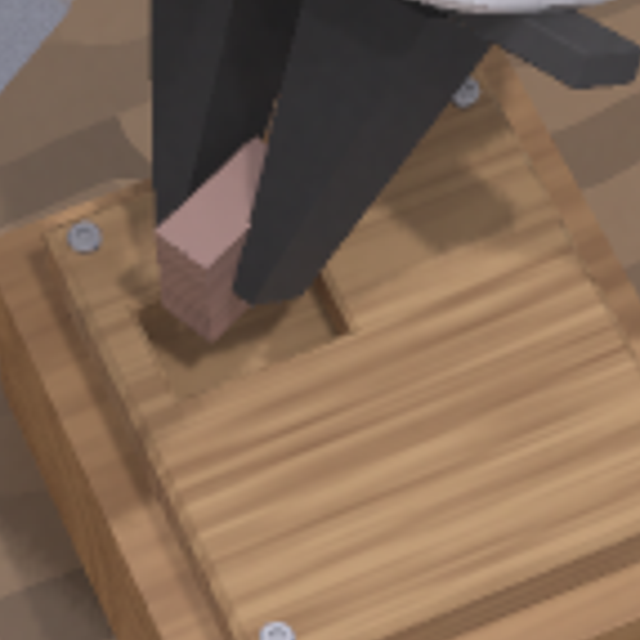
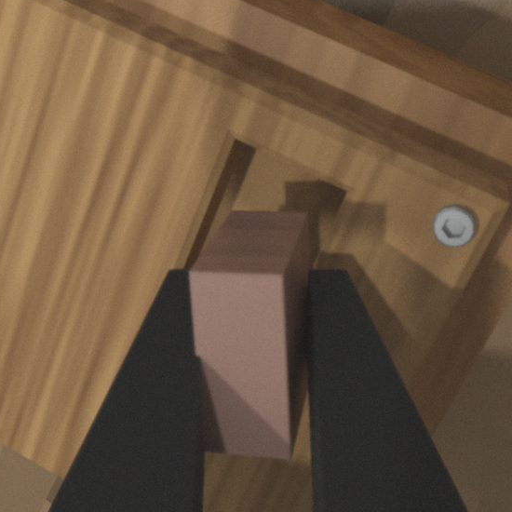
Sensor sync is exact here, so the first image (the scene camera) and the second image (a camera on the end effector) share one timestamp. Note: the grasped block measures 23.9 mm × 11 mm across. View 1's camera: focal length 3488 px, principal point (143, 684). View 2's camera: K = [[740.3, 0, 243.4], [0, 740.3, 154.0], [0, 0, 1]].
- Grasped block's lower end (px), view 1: (236, 278)
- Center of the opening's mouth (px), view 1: (242, 317)
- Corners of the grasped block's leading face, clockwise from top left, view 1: (162, 307), (260, 214), (309, 250), (212, 343)
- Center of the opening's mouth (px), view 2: (249, 256)
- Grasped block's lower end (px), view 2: (273, 288)
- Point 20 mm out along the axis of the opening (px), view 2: (205, 312)
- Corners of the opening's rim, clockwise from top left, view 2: (232, 139), (346, 193), (265, 367), (163, 313)
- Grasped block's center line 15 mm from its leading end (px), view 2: (252, 339)
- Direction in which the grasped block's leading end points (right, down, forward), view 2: [0.21, -0.25, 0.94]
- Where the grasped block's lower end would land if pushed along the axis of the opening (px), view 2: (278, 280)
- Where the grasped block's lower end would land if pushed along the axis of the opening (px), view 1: (236, 288)
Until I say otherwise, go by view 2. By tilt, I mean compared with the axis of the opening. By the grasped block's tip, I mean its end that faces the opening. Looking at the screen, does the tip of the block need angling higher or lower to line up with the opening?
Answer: Lower
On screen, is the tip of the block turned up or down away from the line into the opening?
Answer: up
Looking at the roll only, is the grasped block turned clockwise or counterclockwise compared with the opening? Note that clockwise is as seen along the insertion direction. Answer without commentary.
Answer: Counterclockwise
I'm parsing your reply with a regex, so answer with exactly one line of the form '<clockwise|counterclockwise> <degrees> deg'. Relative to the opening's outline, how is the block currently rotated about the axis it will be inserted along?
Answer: counterclockwise 25 deg
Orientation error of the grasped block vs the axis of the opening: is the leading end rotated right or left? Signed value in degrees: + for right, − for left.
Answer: -4
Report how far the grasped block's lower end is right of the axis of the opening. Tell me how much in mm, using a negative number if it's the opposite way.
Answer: 4.5
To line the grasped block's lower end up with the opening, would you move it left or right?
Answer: Left
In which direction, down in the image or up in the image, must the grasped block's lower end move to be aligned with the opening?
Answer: Up
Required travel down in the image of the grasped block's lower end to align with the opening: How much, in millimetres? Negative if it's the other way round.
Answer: -3.2
